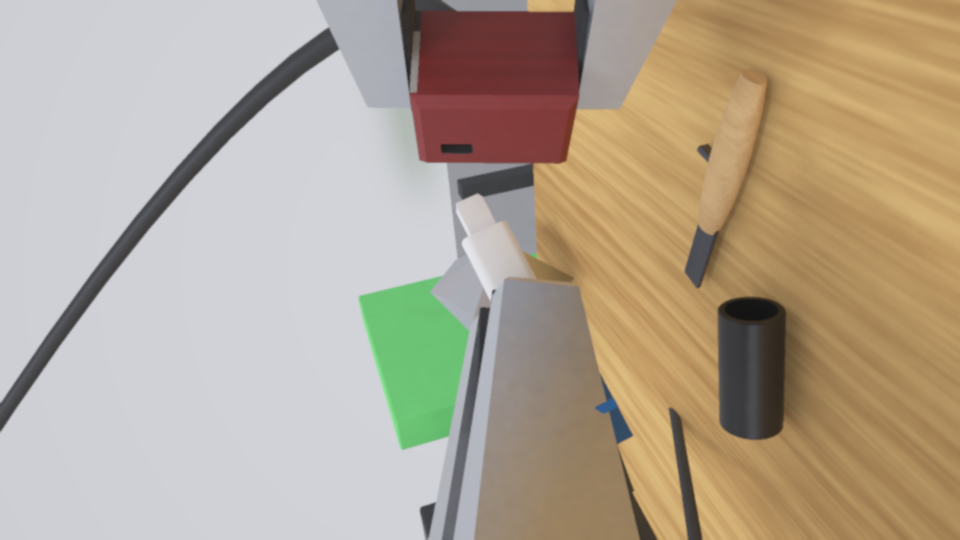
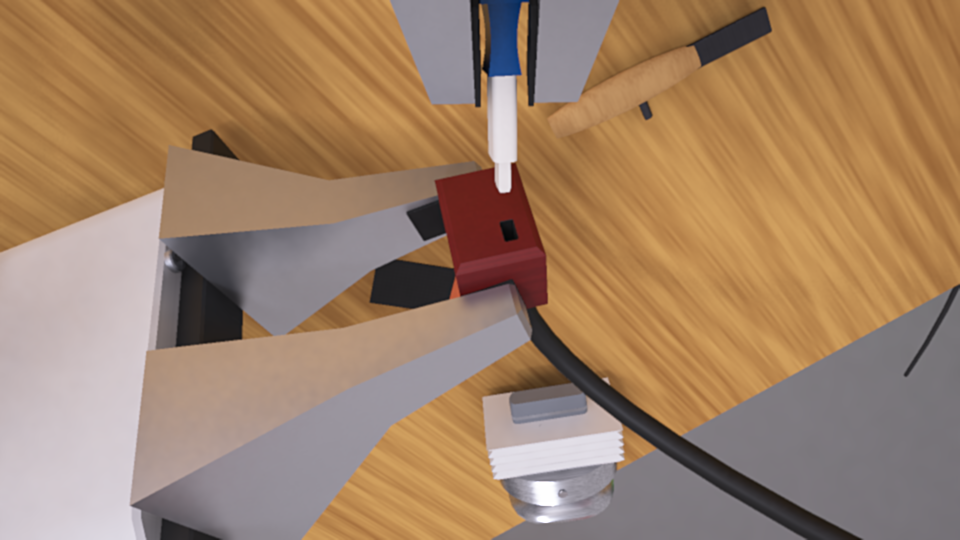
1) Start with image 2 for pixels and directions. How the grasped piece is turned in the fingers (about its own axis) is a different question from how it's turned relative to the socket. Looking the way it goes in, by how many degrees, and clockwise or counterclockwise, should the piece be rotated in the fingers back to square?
It should be rotated 9.9° clockwise back to square.
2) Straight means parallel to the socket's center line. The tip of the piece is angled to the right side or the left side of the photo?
It is angled to the left side.
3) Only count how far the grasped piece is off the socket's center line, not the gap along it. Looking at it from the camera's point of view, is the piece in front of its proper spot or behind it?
behind
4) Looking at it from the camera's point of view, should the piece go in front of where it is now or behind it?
front
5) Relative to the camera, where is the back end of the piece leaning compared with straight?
Away from the camera
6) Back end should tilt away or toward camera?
toward
